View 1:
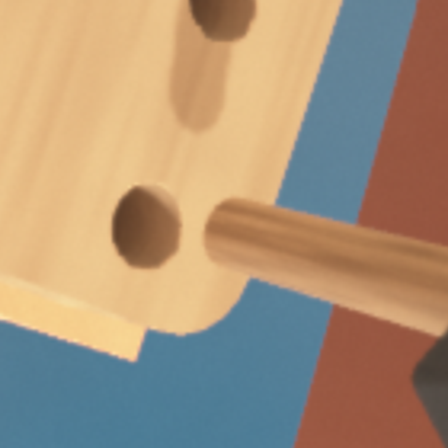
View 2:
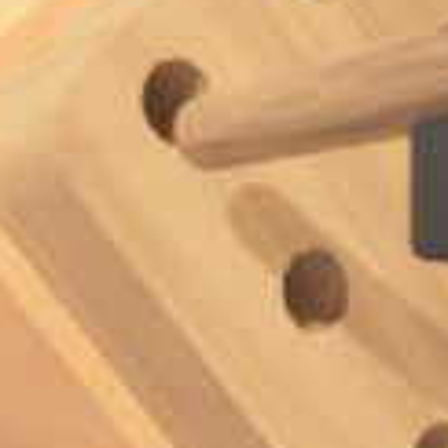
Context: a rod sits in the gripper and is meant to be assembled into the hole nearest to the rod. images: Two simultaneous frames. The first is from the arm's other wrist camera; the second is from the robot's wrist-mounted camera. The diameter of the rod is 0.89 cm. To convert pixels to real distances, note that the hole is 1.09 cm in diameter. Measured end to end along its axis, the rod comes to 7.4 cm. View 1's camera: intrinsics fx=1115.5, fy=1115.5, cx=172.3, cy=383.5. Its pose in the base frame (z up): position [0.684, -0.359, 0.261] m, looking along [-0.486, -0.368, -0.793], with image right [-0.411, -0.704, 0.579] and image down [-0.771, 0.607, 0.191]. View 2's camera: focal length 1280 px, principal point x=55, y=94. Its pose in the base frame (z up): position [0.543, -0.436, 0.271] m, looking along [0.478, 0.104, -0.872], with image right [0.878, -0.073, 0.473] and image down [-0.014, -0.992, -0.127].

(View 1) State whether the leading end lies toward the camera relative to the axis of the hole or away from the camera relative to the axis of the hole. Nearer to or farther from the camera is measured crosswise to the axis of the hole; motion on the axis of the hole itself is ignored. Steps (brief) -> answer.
View 1: leading end at x=231, y=232, hole at x=148, y=226
View 2: leading end at x=208, y=133, hole at x=180, y=102
Let g be the gap along the axis, d the offset away from view 1's camera, and s the offset downward in view 1
s ≈ -0.6 mm
In view 1 it looks 10.3 mm out along the axis: 0.57 g + 0.82 d = 10.3
In view 2 it looks 2.3 mm out along the axis: 0.57 g - 0.62 d - 0.54 s = 2.3
Solving: g = 9.8 mm, d = 5.8 mm
So: Away
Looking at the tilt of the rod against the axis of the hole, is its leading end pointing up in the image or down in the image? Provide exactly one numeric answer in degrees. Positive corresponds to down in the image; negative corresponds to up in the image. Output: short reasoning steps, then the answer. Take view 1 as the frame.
Leading end at x=231, y=232
30 mm back along its center line: x=416, y=284
If it were straight, that would be at x=412, y=257
The difference has a component of 26.1 px down in the image
At about 9.75 px/mm, that's 26.1 / 9.75 = 2.7 mm
Its tail end leans asin(2.7 / 30) = 5° that way, so its leading end points up in the image
So: -5
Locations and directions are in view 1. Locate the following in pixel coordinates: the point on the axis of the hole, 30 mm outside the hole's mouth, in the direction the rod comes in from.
x=306, y=248
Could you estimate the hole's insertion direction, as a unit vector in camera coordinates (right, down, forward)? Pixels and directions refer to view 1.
[-0.58, -0.19, 0.79]
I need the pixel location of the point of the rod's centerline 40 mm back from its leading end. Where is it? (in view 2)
x=437, y=79
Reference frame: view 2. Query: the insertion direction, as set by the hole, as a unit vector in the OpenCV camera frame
[-0.47, 0.13, 0.87]
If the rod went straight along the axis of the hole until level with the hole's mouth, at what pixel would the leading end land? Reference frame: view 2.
x=161, y=141
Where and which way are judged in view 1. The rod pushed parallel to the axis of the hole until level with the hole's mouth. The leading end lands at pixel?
x=185, y=226
